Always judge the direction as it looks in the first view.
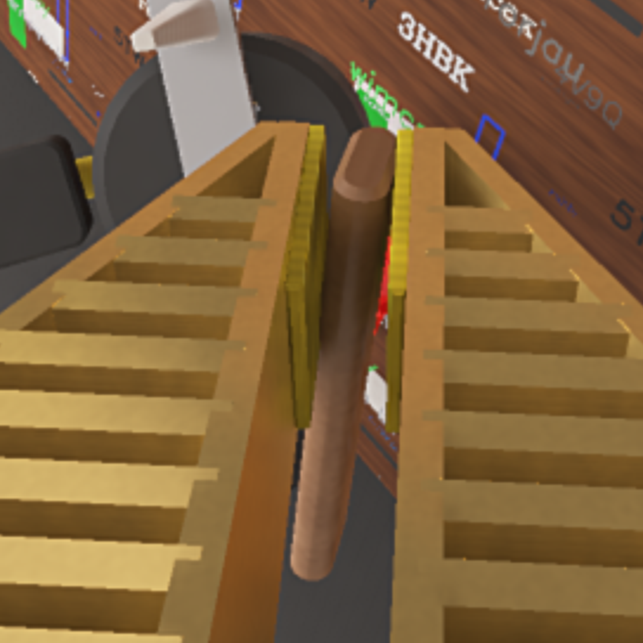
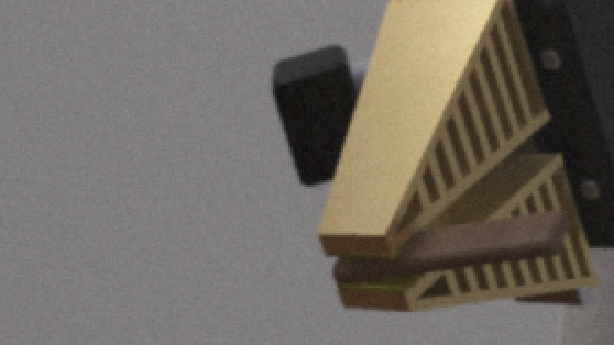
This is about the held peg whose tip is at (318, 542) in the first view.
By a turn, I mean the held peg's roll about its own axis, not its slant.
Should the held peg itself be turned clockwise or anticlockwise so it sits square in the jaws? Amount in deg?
9.0 degrees anticlockwise
